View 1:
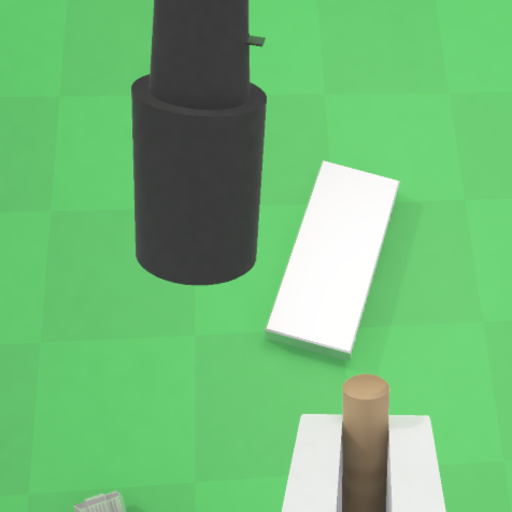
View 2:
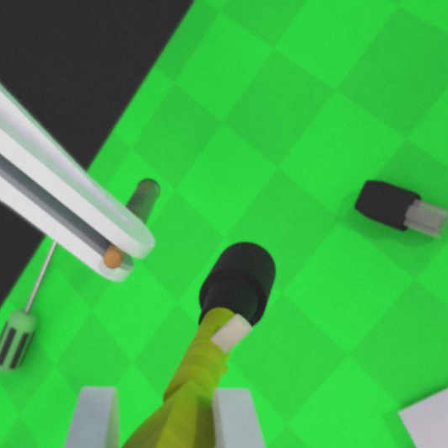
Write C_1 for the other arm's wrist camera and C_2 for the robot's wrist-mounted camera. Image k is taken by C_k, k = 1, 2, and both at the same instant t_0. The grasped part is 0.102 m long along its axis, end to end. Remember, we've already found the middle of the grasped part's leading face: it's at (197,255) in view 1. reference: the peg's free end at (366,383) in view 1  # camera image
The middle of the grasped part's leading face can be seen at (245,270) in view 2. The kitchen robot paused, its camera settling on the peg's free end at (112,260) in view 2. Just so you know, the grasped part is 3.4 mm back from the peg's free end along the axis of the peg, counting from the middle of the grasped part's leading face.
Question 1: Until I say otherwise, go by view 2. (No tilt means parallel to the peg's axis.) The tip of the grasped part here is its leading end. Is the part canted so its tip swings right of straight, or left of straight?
Right
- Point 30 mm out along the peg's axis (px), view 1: (370,112)
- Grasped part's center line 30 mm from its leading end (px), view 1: (201,39)
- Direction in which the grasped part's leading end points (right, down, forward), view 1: [-0.14, 0.83, 0.54]
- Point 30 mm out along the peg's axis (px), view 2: (92,298)
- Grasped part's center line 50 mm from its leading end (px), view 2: (211,346)
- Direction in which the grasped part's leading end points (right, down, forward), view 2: [0.24, -0.34, 0.91]
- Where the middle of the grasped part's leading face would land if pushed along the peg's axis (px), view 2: (245,266)
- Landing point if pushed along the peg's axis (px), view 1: (198,277)

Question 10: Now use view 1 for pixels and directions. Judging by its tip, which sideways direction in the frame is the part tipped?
Left

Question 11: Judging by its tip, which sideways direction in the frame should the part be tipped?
Right
